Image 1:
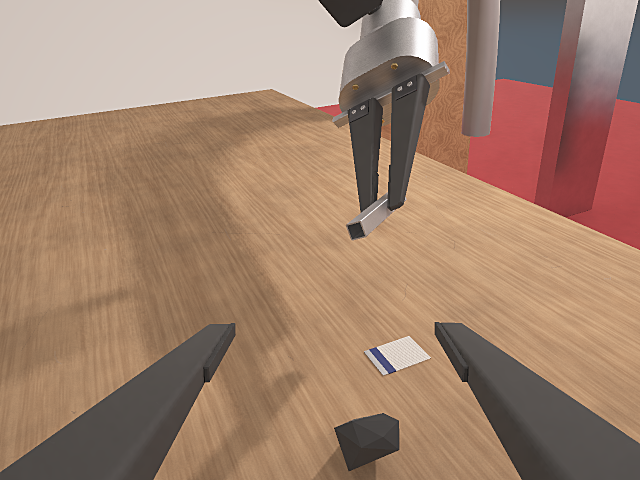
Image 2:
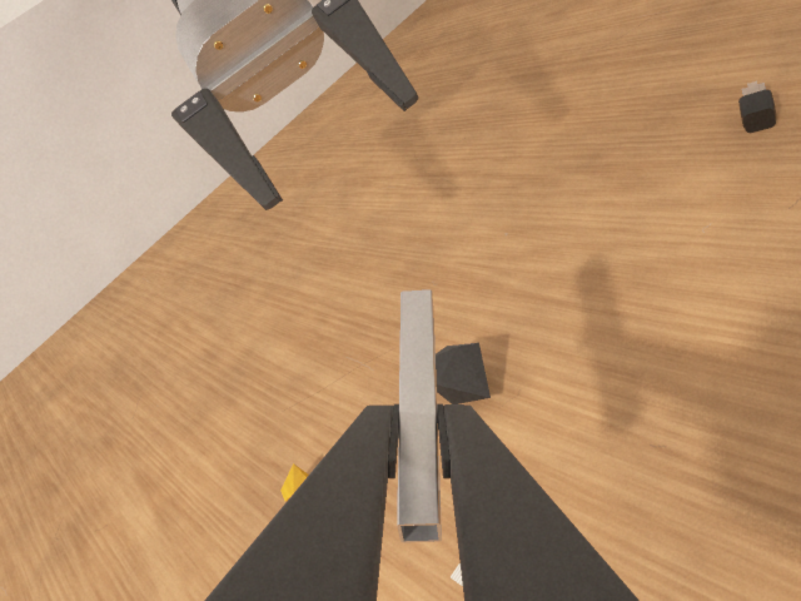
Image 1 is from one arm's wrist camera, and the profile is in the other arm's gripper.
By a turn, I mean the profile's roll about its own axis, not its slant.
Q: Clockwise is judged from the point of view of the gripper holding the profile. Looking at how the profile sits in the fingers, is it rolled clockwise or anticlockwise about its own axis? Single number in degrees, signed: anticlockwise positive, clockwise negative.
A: 4
